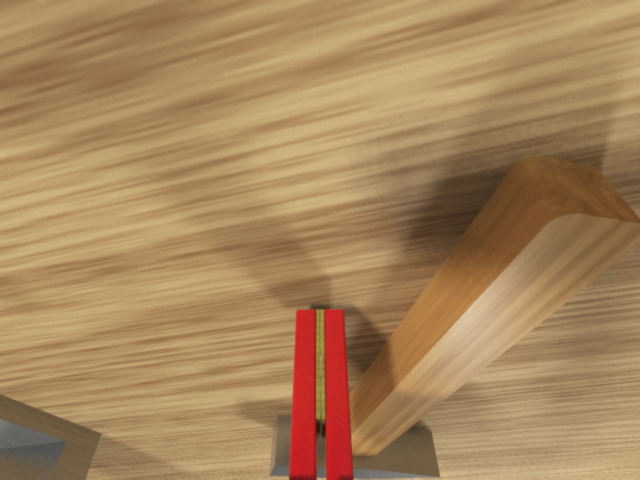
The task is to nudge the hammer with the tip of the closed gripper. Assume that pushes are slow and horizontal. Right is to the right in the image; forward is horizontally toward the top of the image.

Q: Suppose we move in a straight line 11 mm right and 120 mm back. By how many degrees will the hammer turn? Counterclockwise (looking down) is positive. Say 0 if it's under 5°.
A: 0

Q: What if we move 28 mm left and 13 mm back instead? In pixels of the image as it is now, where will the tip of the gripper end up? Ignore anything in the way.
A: (236, 343)
